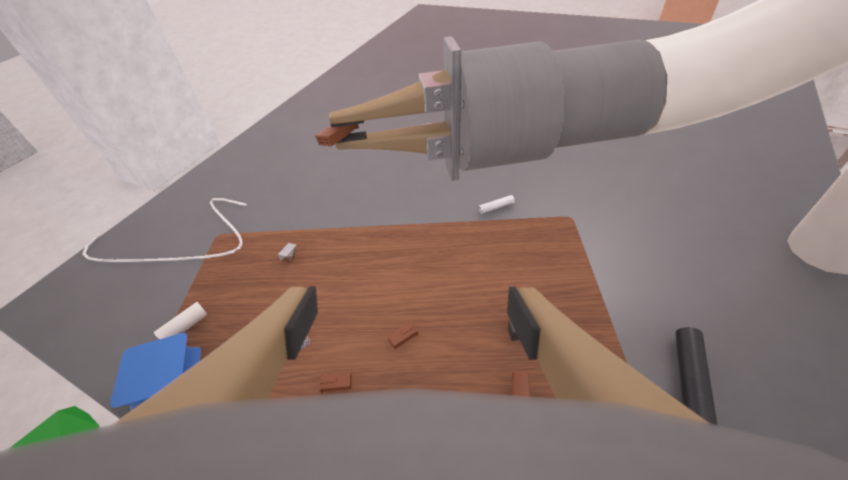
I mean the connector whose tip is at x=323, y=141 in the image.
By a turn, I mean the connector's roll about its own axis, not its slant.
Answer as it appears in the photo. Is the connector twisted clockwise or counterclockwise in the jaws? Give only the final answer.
counterclockwise
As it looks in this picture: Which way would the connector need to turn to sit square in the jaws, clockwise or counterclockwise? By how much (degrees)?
12 degrees clockwise
